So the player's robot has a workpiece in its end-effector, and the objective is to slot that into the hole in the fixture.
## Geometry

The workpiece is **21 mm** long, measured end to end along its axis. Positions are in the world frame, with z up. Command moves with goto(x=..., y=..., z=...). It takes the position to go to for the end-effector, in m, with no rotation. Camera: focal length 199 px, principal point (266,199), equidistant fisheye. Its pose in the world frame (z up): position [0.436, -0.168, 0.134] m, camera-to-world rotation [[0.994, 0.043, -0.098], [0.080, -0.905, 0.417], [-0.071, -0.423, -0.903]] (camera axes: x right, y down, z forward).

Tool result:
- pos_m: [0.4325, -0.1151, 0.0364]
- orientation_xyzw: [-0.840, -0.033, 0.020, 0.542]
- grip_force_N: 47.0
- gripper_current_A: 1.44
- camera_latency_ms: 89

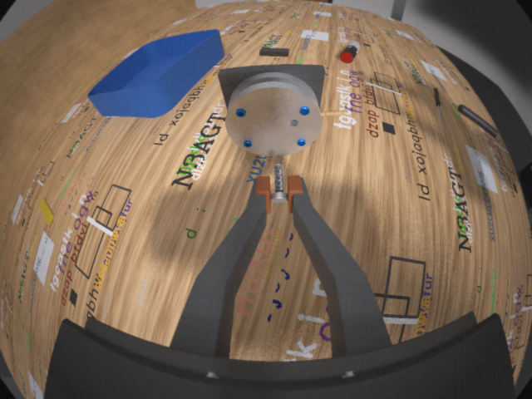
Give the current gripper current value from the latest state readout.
1.44 A

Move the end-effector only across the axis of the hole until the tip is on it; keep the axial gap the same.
goto(x=0.4434, y=-0.1144, z=0.0396)
